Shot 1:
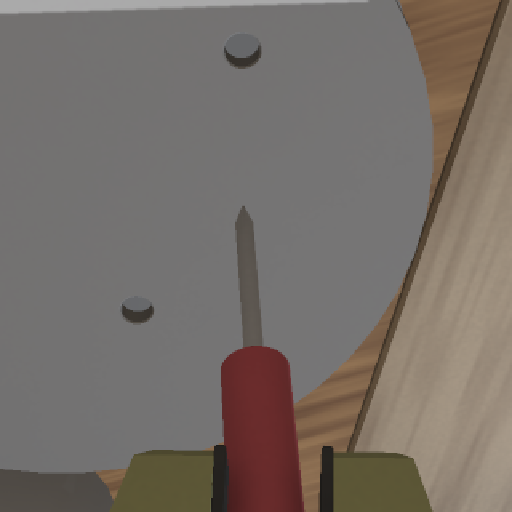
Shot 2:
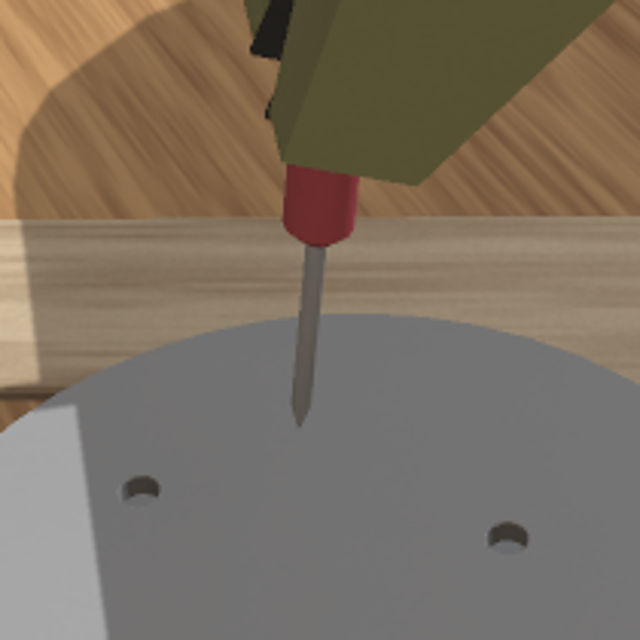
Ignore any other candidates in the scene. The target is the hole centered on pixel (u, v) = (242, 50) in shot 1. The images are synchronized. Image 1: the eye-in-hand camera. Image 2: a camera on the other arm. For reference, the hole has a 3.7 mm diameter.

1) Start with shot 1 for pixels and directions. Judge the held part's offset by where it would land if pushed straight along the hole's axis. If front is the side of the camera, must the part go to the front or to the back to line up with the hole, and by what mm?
To the front, 15.7 mm.

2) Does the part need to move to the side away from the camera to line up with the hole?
No

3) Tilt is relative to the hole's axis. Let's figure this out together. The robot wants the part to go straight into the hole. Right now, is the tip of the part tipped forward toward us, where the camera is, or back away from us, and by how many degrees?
Forward toward us, 8 degrees.

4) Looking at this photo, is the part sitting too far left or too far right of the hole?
It's sitting too far left.

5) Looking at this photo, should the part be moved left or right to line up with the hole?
It should be moved right.

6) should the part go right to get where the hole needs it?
yes
